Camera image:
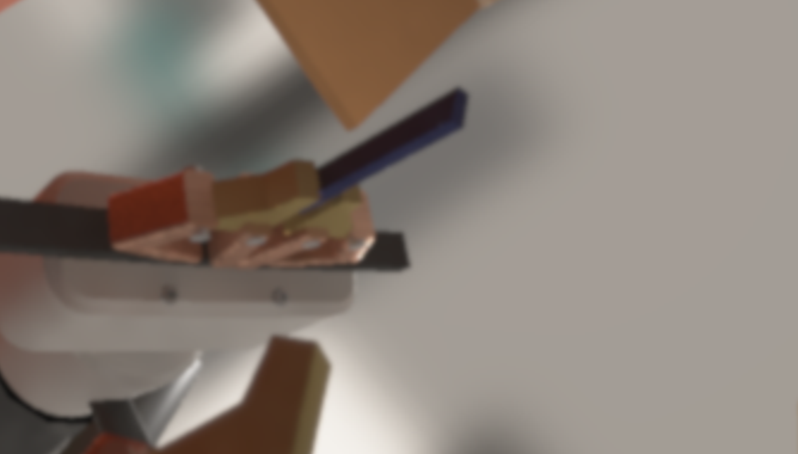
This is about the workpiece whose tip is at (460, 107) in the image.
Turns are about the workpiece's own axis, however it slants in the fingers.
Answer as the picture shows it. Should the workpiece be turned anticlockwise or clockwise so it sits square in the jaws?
anticlockwise

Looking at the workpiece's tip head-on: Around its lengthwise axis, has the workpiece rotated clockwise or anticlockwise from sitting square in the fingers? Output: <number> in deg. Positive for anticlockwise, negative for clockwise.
-26

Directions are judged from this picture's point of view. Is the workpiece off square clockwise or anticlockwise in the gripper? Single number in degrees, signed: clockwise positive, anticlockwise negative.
26
